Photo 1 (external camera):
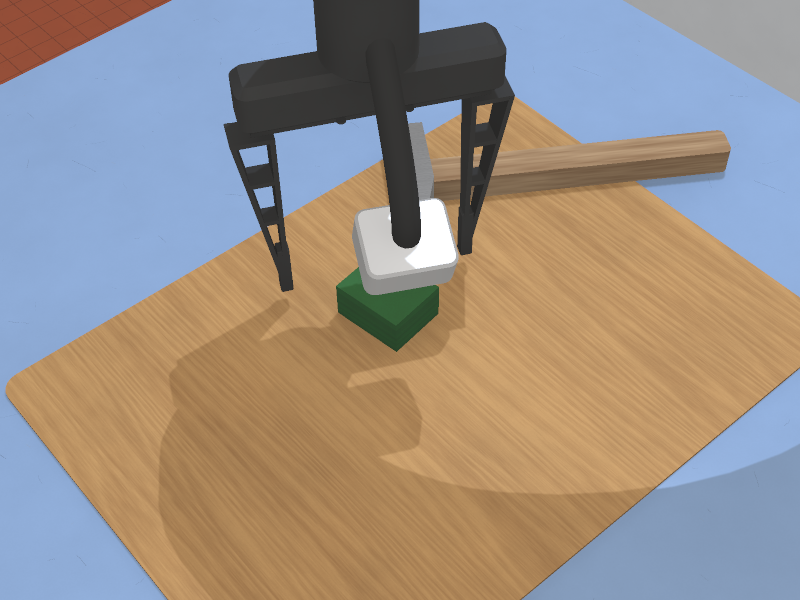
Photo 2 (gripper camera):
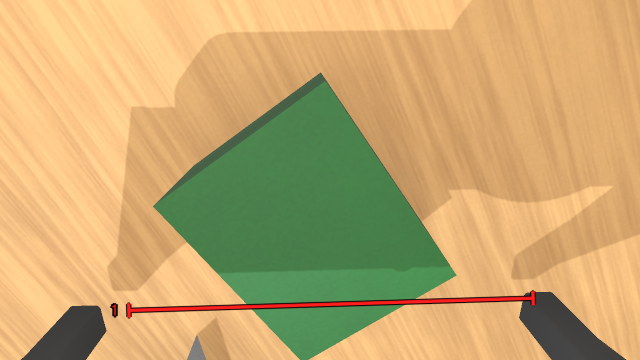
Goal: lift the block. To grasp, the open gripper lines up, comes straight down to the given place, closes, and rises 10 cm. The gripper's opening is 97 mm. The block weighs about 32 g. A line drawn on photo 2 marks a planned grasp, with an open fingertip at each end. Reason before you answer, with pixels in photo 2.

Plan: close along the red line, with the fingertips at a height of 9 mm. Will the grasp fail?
Open fingertips: [128, 310] and [533, 298]
Way in: clear.
The fingers overlap it by 14 mm from their tips.
They meet a corner or a slope.
That's too steep for friction to hold.
Answer: Yes.
